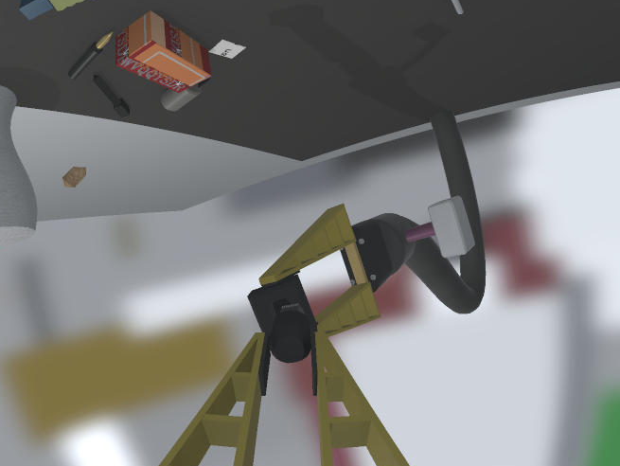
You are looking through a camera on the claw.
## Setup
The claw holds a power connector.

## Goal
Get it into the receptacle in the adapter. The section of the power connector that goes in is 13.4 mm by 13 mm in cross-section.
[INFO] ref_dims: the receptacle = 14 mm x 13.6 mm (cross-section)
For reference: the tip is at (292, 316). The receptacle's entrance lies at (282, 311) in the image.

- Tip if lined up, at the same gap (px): (280, 318)
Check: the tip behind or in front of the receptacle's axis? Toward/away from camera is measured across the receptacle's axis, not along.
In front
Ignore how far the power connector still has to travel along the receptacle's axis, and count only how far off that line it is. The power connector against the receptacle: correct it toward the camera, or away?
away
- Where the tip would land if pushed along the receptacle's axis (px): (293, 310)
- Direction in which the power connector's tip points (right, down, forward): [0.00, -0.08, 1.00]
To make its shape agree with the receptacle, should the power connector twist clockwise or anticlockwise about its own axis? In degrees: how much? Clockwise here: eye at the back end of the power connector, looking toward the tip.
Anticlockwise, 9°
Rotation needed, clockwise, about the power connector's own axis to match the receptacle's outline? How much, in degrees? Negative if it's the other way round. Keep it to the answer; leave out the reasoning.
-9
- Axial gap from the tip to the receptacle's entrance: 11.8 mm
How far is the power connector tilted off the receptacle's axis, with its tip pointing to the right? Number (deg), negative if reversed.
-1
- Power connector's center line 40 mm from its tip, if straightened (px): (288, 344)
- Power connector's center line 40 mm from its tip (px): (289, 347)
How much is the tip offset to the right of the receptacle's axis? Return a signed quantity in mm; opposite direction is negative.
6.1
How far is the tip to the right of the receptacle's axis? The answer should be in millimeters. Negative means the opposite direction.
6.1
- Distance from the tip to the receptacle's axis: 6.5 mm
